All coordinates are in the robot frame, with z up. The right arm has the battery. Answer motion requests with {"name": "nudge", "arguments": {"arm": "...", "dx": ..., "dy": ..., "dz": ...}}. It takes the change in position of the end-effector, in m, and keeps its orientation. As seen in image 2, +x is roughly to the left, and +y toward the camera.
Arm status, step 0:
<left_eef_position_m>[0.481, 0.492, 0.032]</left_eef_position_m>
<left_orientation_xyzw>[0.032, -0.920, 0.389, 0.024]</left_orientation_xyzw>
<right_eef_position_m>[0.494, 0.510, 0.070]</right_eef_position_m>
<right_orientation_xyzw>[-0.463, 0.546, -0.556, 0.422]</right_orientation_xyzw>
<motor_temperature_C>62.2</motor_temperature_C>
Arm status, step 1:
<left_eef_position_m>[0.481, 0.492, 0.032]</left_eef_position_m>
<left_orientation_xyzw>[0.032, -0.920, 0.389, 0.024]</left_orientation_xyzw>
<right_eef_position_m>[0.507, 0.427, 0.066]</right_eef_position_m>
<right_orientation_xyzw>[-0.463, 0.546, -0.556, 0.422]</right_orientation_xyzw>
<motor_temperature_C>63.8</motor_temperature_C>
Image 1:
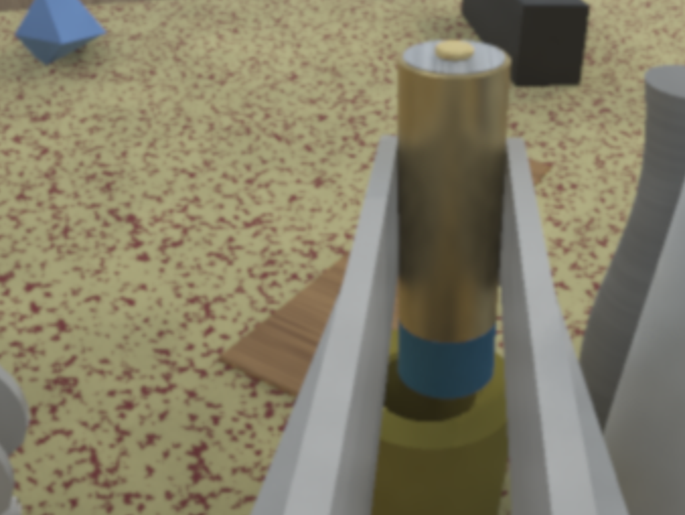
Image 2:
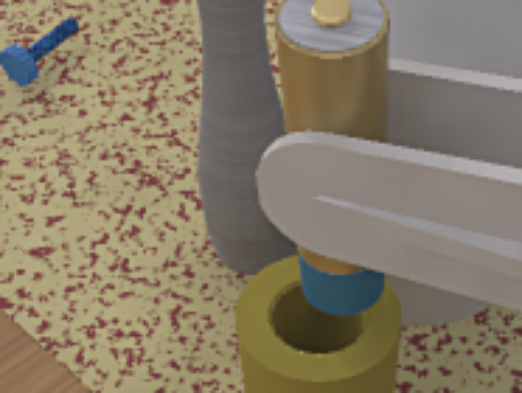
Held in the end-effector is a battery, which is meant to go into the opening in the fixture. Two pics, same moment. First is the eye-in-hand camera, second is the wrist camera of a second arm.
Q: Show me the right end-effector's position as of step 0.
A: [0.494, 0.510, 0.070]
